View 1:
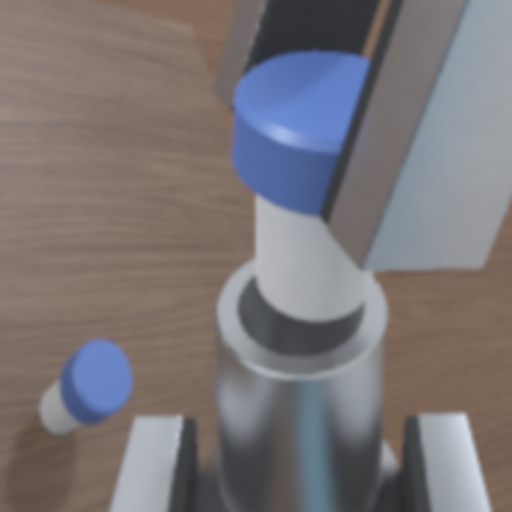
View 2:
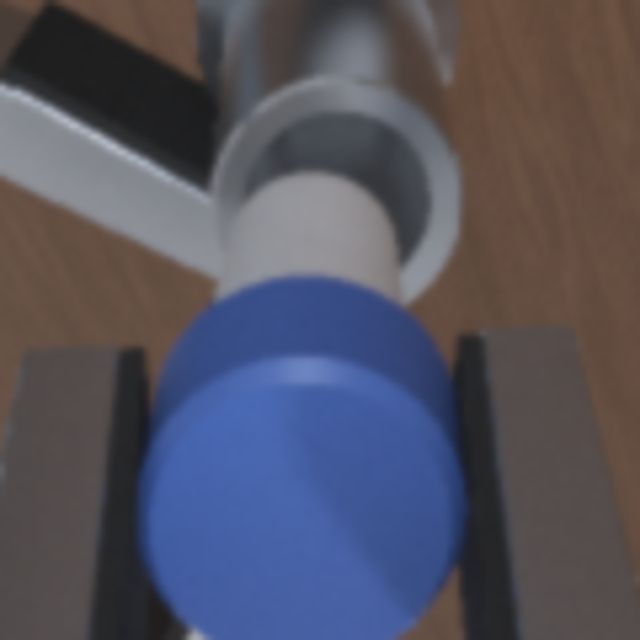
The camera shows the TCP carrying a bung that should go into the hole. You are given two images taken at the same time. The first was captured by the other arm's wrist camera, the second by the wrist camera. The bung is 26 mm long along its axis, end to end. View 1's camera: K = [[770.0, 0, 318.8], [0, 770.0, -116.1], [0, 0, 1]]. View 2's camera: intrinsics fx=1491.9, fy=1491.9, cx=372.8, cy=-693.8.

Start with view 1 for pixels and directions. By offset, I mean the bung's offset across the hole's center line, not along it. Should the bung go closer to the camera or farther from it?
Farther

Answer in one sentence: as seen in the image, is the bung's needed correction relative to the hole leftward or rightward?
Its needed correction is leftward.

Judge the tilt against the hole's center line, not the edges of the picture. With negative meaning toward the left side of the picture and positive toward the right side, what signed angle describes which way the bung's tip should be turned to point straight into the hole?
+4°

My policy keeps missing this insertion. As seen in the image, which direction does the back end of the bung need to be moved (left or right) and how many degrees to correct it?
Left, 4 degrees

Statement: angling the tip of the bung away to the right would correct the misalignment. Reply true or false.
true
